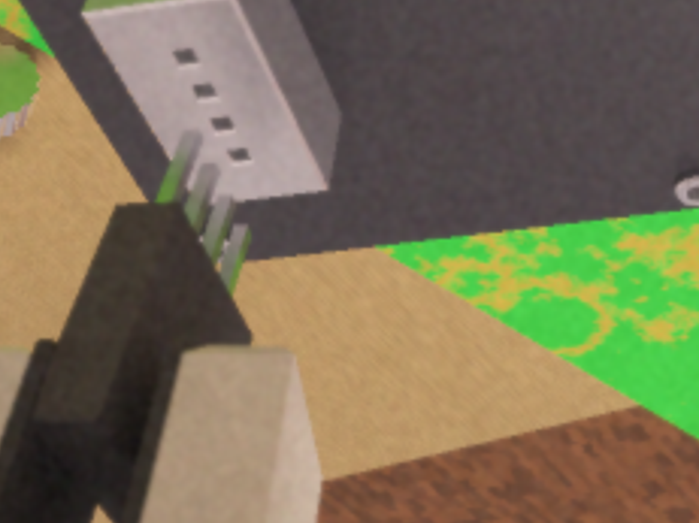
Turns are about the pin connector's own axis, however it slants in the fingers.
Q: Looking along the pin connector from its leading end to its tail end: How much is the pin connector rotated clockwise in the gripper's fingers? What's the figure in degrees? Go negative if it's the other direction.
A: 10
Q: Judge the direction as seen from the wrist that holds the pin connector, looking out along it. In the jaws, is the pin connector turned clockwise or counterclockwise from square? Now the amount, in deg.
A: 10° counterclockwise
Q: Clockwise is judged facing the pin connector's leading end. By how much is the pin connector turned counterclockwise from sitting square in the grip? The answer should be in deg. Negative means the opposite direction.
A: -10
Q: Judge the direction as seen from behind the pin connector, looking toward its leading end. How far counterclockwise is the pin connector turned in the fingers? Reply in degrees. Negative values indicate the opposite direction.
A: 10
